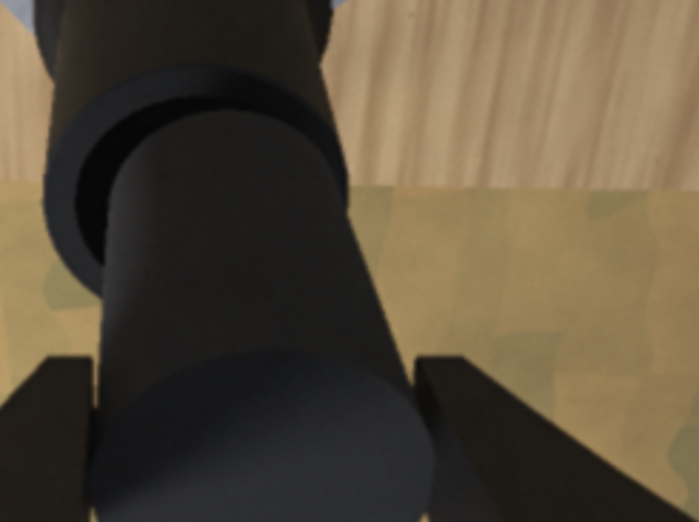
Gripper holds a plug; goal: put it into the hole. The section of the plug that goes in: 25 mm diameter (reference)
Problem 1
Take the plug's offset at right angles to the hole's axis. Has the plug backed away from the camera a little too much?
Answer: No
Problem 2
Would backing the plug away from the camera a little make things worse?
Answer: No
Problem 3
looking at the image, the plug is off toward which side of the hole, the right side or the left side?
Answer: the right side
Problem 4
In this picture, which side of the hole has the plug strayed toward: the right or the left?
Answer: It has strayed toward the right.
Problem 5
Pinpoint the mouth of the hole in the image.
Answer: (195, 204)
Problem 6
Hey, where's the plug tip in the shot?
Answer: (223, 211)
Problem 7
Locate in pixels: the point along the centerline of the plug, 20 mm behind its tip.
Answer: (240, 330)
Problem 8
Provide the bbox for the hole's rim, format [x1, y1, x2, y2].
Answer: [75, 96, 317, 302]
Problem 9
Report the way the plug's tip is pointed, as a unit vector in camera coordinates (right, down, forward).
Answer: [-0.02, -0.54, 0.84]
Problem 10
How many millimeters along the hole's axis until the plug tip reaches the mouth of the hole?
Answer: 4 mm
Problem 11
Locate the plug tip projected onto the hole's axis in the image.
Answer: (197, 227)
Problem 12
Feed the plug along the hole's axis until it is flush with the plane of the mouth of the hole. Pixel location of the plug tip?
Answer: (221, 188)
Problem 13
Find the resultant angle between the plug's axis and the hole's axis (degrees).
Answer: 1
